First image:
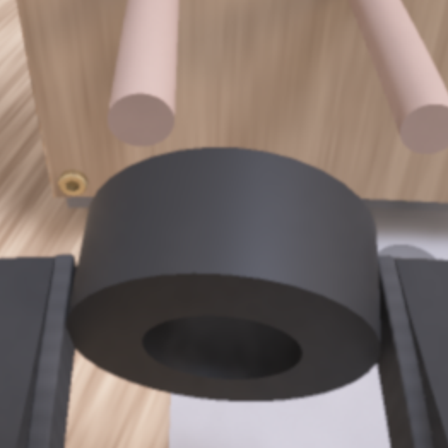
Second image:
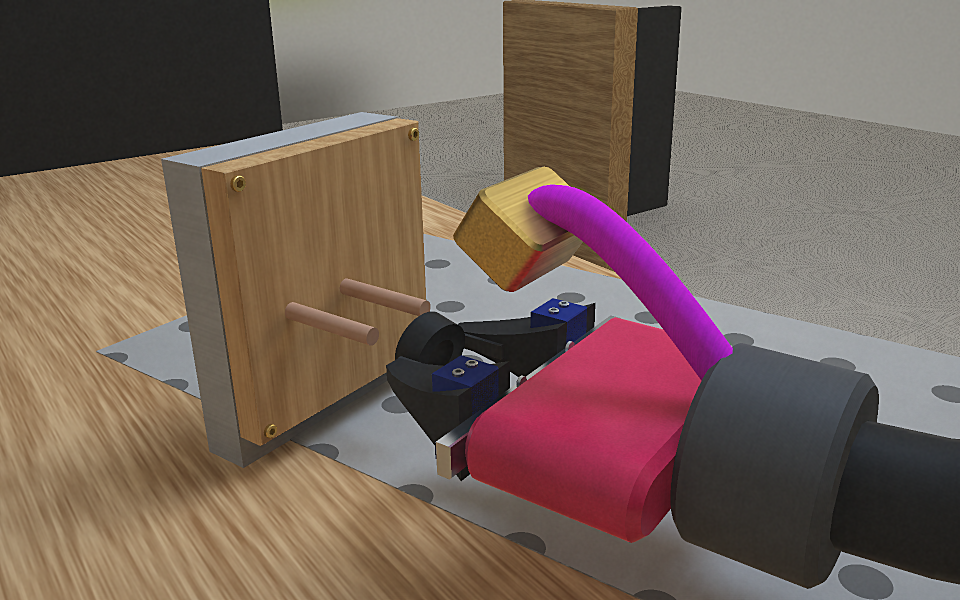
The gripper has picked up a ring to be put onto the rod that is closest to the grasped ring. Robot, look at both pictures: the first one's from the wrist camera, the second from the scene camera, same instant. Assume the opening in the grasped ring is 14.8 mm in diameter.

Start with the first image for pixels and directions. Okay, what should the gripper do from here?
Tilt the ring's tail end 5° right and 12° closer to the camera, pivoting on its leading end. Move the ring 9.8 mm left. Then push it straight on.
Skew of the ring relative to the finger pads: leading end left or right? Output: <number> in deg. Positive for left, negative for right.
-5
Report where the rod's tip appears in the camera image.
[140, 120]
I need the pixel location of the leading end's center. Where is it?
[231, 238]
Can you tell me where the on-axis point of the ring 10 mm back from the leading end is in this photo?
[223, 329]
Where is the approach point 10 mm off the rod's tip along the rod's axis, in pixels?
[135, 176]
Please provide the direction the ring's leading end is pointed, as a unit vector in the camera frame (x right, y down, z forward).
[0.09, -0.92, 0.38]
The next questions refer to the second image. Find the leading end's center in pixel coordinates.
[419, 342]
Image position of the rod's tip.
[372, 336]
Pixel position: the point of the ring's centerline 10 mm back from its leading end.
[437, 353]
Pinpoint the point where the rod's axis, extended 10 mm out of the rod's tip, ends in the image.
[391, 342]
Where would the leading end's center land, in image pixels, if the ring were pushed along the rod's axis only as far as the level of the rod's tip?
[388, 332]
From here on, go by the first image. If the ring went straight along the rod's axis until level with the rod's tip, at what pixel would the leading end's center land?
[225, 134]
